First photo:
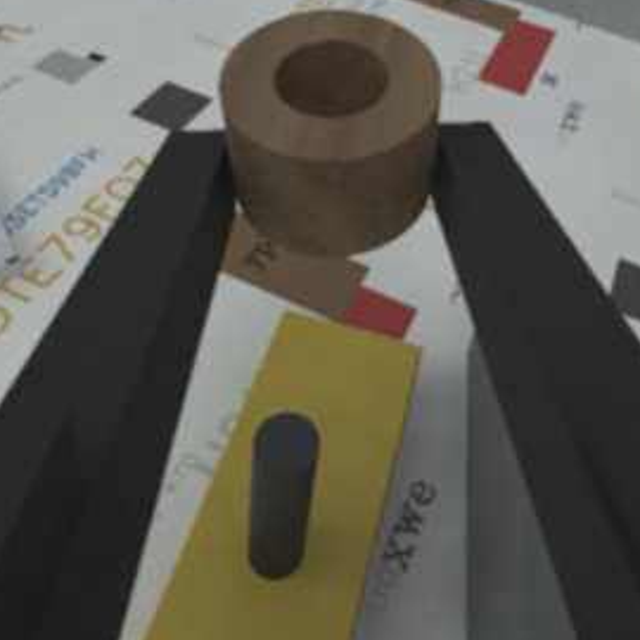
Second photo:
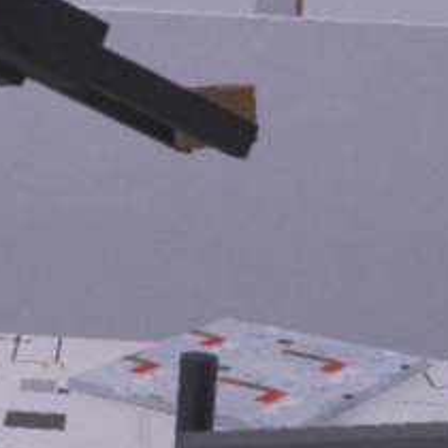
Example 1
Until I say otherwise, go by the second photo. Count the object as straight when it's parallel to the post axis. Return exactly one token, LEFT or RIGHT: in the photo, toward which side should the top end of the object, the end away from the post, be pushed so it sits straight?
RIGHT

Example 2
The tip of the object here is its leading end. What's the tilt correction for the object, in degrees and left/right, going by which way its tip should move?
7° left

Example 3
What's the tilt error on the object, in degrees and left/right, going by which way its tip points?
7° right

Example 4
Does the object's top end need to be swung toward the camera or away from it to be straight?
The top end needs to be swung toward the camera.

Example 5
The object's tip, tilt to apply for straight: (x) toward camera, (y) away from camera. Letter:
y

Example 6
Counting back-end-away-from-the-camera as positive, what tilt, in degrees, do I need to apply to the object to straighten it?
-3 degrees

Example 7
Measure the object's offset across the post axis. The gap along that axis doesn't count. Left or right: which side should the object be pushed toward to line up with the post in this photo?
left

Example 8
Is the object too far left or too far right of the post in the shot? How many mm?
Right, 1.2 mm

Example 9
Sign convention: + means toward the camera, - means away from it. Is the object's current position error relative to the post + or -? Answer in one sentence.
The error is +.
